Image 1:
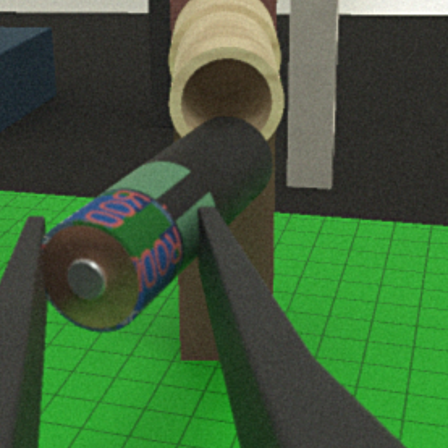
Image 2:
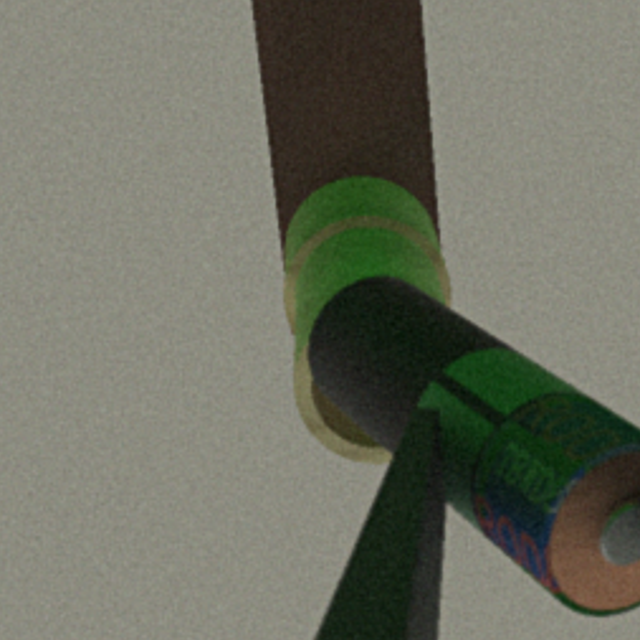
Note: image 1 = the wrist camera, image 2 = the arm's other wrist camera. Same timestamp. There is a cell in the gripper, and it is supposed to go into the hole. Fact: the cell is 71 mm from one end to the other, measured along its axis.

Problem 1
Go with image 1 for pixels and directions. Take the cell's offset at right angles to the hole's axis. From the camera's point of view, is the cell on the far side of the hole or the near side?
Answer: The far side
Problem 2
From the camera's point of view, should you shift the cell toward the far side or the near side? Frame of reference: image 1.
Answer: The near side
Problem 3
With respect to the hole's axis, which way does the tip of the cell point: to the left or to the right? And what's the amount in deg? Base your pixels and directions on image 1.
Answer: 21° right
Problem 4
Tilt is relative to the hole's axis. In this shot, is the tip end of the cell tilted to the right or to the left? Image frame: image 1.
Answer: It's tilted to the right.
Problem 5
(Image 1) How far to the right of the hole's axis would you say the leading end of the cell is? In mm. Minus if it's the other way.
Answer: 0.2
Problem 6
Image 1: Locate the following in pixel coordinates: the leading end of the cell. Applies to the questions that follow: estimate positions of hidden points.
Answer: (229,159)
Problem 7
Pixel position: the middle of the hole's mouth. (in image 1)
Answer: (226,103)
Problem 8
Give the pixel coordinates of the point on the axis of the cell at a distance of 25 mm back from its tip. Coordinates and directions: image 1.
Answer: (188,194)
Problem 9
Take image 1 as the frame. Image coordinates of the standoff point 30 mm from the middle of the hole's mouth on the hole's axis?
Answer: (227,141)
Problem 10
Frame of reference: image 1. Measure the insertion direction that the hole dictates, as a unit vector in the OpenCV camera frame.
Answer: [0.12, -0.37, 0.92]
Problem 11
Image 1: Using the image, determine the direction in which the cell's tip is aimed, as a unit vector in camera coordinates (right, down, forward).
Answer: [0.46, -0.34, 0.82]
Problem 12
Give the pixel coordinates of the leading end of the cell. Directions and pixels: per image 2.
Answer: (373,344)
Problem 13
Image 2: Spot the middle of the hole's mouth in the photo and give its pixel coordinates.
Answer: (380,385)
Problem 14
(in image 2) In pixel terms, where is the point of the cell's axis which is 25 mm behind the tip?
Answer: (447,398)
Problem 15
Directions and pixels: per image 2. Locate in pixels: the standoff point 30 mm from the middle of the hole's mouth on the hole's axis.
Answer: (390,463)
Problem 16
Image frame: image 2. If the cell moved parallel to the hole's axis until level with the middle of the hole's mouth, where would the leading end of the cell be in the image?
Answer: (370,321)
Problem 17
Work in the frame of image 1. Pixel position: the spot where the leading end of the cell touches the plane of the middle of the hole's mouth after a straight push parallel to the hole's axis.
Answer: (228,146)
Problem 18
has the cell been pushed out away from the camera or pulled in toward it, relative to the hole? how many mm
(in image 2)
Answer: pulled in toward the camera, 10.7 mm
